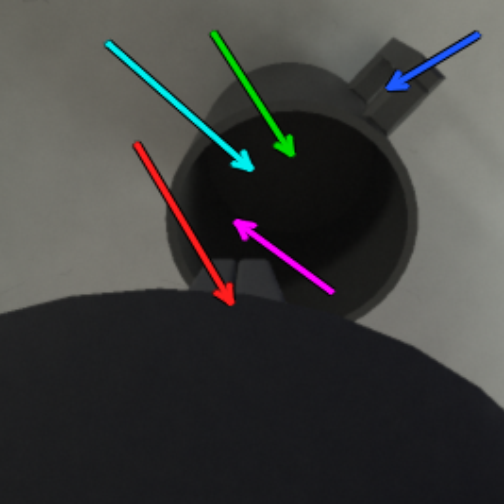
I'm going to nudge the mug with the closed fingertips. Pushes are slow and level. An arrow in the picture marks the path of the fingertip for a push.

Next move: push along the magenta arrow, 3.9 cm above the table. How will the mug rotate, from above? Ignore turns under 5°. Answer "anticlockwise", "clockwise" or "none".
clockwise
